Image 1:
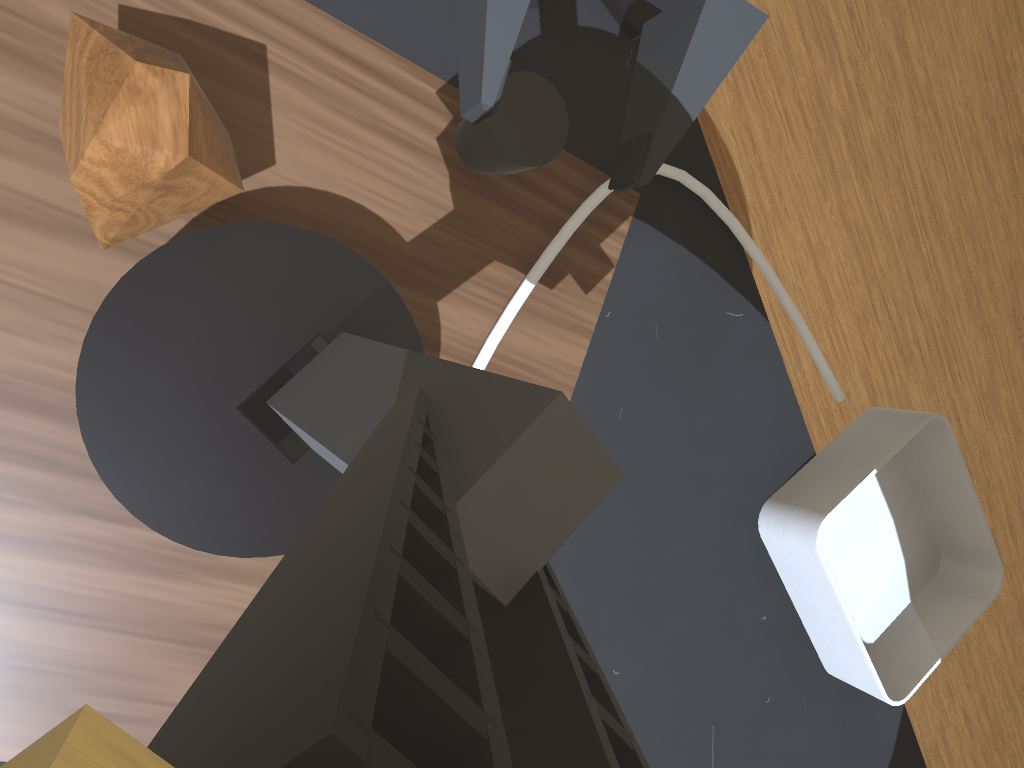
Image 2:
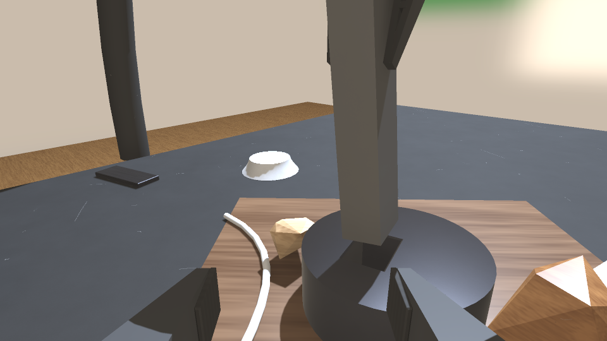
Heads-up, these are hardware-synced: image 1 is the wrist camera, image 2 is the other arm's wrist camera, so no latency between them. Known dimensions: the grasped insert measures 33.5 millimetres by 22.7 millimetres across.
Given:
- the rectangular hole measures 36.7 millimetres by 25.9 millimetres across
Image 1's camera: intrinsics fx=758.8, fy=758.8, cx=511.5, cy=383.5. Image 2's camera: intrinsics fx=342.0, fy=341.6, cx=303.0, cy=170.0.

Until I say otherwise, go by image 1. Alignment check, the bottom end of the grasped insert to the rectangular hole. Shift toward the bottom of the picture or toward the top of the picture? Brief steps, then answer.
Leading end at (328,391), rectangular hole at (307,397)
Gap along the axis ≈ 16.5 mm
Pushed straight in, it lands at (317,387)
Its miss has a component of 9.7 px toward the top of the picture
Scale that way ≈ 2.84 px/mm
Offset = 9.7 / 2.84 = 3.4 mm
Final answer: down
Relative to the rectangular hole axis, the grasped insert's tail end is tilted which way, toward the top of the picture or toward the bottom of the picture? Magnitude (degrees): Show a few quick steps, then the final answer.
Leading end at (328,391)
50 mm back along its center line: (378,417)
If it were straight, that would be at (368,405)
The difference has a component of 13.3 px toward the bottom of the picture
At about 3.62 px/mm, that's 13.3 / 3.62 = 3.7 mm
Its tail end leans asin(3.7 / 50) = 4° that way, so its leading end points toward the top of the picture
Final answer: down, 4°
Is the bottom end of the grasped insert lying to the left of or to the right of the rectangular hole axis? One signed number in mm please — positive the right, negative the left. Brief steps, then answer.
Leading end at (328,391), rectangular hole at (307,397)
Gap along the axis ≈ 16.5 mm
Pushed straight in, it lands at (317,387)
Its miss has a component of 10.7 px to the right
Scale that way ≈ 2.89 px/mm
Offset = 10.7 / 2.89 = 3.7 mm
Final answer: 3.7
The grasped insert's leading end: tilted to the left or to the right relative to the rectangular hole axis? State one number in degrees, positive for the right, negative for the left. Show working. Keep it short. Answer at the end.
Leading end at (328,391)
50 mm back along its center line: (378,417)
If it were straight, that would be at (368,405)
The difference has a component of 10.6 px to the right
At about 3.57 px/mm, that's 10.6 / 3.57 = 3.0 mm
Its tail end leans asin(3.0 / 50) = 3° that way, so its leading end points to the left
Final answer: -3
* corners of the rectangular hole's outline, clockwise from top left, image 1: (240,408), (320,334), (369,388), (293,460)
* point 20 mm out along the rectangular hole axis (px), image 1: (319,402)
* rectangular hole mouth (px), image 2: (372,248)
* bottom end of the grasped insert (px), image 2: (371,228)
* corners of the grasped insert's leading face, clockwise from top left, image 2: (363,214), (398,219), (380,245), (342,238)
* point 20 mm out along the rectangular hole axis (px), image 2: (374,219)
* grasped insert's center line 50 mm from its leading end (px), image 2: (368,147)
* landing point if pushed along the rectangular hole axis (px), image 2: (369,252)
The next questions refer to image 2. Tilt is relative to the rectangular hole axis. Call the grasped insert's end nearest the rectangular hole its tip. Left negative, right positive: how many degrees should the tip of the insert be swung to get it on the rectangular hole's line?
-5°
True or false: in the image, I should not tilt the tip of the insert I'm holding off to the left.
False
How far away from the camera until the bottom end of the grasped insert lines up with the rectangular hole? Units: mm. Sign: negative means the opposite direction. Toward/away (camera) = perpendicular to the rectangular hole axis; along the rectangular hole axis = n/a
4.8
